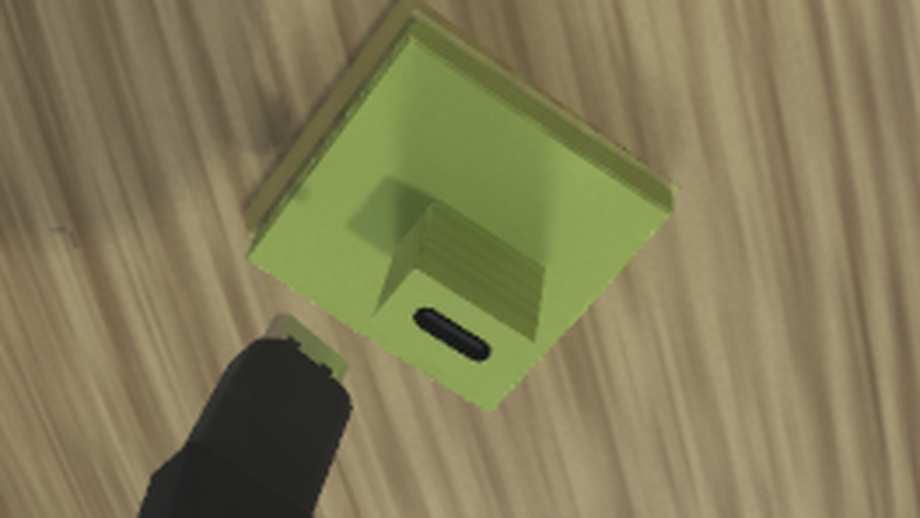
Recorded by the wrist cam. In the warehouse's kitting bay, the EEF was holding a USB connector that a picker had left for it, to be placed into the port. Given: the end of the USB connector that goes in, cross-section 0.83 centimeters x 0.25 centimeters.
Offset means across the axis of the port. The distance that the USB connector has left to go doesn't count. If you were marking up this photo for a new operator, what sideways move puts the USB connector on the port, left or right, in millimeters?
Right, 12.2 mm

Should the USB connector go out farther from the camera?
Yes

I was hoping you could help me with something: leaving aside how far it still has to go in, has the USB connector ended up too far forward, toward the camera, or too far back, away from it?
forward

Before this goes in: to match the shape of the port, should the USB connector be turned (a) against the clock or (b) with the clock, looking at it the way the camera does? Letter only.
a

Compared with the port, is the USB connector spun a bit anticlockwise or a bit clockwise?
clockwise

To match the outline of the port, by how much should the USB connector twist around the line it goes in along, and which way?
Anticlockwise, 8°.
